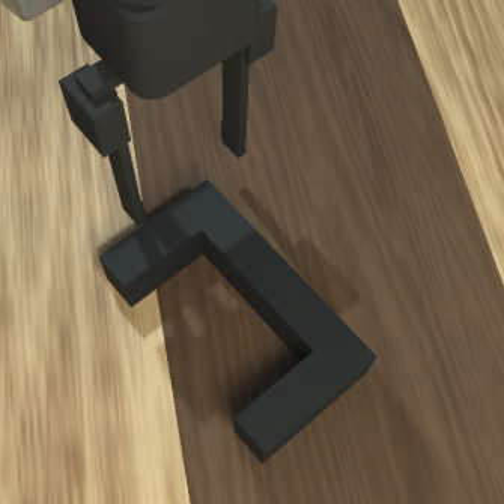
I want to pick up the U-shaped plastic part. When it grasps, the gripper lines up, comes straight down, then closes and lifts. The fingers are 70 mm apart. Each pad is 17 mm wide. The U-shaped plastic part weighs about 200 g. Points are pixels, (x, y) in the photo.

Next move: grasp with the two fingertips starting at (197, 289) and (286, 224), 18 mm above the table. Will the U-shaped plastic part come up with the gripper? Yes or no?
Yes
